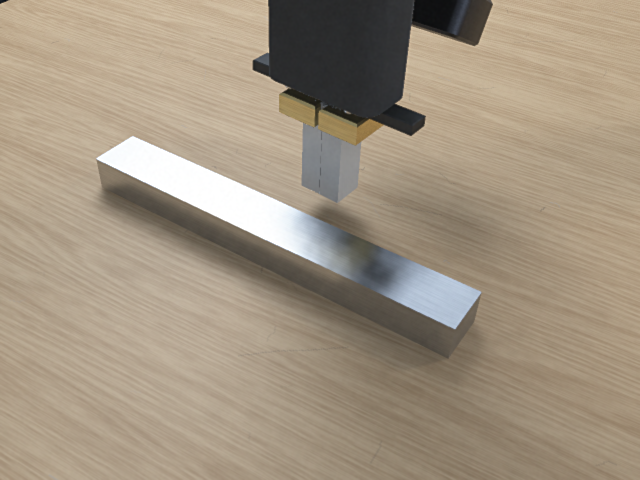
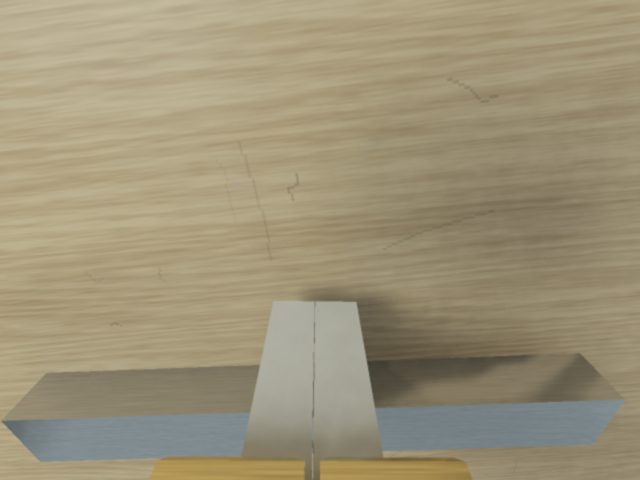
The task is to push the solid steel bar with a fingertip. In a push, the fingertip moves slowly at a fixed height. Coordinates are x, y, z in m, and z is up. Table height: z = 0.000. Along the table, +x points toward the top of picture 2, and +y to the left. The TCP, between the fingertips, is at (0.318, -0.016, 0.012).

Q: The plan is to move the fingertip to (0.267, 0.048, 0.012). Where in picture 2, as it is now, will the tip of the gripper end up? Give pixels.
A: (144, 425)

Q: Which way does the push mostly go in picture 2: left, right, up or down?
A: left

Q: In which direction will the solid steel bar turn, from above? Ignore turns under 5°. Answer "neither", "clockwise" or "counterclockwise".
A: counterclockwise

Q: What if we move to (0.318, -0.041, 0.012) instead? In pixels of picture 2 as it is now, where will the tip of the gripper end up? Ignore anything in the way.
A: (399, 322)

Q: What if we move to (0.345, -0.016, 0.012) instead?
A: (313, 239)
